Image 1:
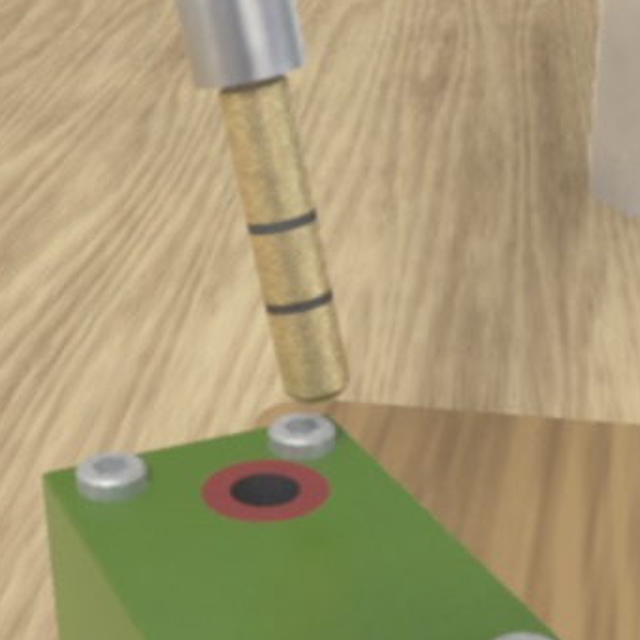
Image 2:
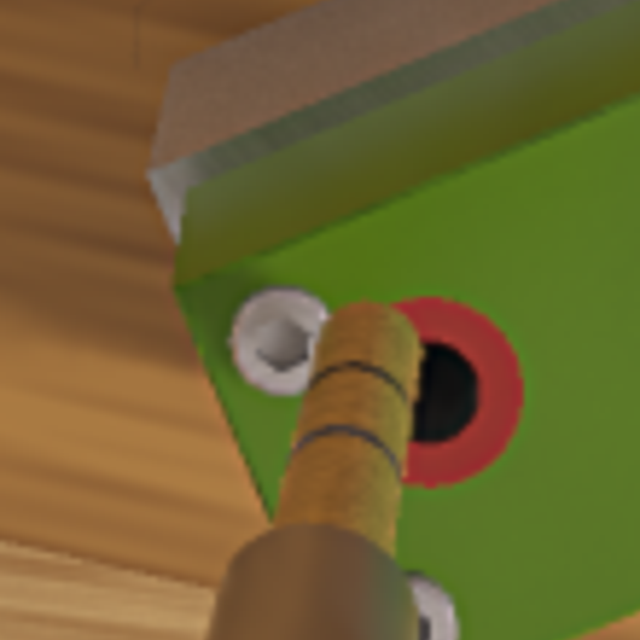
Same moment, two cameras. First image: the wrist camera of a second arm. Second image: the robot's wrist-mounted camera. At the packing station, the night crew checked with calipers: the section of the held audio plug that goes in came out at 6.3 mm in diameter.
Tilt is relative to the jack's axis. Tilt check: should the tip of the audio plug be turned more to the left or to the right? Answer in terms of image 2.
left

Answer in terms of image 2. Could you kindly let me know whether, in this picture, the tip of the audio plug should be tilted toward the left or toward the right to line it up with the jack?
The tip should be tilted toward the left.

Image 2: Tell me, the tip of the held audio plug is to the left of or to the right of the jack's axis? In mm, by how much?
Left, 3.0 mm

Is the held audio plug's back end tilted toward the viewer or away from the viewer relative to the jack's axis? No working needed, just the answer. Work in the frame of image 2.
Away

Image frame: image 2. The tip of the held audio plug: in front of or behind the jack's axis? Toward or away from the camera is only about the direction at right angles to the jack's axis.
In front

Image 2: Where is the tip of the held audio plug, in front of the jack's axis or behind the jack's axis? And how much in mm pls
In front, 5.9 mm
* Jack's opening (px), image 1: [265, 490]
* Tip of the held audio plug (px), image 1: [319, 395]
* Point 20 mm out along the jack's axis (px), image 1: [260, 291]
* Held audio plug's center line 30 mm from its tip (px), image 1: [250, 74]
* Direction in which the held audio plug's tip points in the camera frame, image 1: [0.22, 0.91, 0.35]
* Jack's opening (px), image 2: [428, 392]
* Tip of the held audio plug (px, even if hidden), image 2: [369, 342]
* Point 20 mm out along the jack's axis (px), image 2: [451, 494]
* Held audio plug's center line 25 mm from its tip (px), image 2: [327, 562]
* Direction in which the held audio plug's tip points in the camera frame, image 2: [0.14, -0.19, 0.97]
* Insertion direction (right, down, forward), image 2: [0.01, 0.00, 1.00]
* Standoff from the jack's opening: 7.9 mm
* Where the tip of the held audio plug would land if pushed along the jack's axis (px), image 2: [364, 310]
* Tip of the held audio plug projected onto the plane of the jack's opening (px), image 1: [319, 468]
